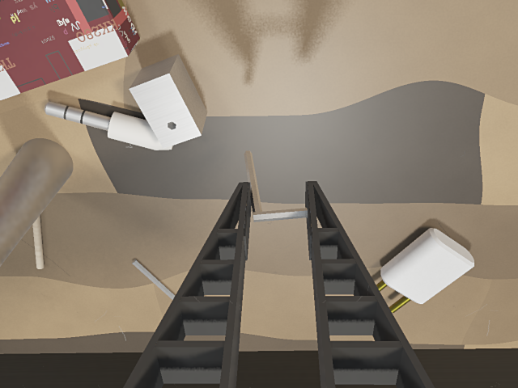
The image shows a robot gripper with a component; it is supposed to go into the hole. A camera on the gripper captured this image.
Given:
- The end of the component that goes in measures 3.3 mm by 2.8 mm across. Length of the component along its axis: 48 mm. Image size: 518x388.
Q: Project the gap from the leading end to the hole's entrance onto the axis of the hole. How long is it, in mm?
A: 13.7 mm
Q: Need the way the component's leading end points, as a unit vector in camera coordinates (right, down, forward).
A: [-0.09, -0.52, 0.85]
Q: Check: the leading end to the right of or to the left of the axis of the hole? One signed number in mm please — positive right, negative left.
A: 33.3
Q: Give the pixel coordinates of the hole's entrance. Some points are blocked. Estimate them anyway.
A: [171, 125]
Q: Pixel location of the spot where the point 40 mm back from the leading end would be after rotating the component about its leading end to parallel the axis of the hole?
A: [242, 213]
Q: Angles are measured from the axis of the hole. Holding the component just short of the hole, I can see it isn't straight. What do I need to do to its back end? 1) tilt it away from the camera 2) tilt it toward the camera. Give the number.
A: 1
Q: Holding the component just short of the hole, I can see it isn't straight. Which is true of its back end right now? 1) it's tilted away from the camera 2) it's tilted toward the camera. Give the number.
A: 2
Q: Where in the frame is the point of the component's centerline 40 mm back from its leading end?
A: [256, 206]
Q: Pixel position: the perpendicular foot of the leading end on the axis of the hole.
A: [165, 141]
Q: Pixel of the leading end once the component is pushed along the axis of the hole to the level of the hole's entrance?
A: [249, 137]
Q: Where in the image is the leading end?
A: [247, 153]
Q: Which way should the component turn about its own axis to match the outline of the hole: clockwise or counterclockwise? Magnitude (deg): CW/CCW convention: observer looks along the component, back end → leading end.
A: Can't tell exactly from this view: probably between 3° counterclockwise and 38° counterclockwise. A closer look or another angle would help.
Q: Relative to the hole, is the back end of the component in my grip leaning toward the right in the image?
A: Yes
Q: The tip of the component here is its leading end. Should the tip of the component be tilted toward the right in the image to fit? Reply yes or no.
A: yes
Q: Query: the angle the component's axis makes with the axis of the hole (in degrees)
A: 8°
